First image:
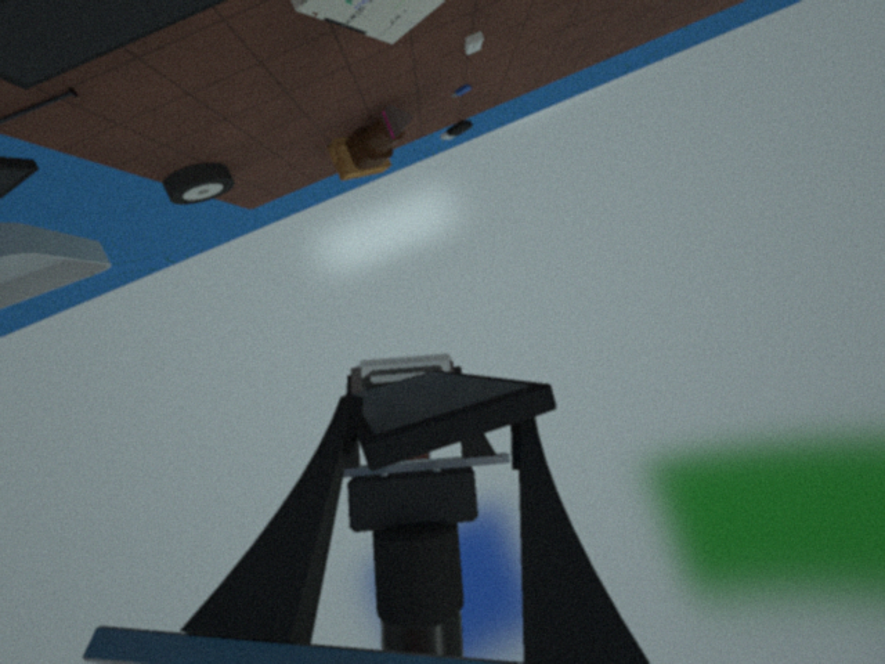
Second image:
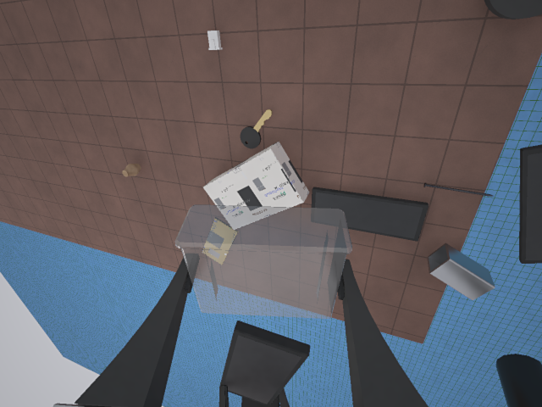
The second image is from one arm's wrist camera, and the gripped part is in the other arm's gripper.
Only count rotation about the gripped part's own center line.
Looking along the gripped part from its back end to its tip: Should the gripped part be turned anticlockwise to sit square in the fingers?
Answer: No

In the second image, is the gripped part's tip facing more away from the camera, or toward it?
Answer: Toward

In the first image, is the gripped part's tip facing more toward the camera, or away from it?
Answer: Away

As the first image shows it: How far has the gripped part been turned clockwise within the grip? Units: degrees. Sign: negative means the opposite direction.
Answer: -18.3
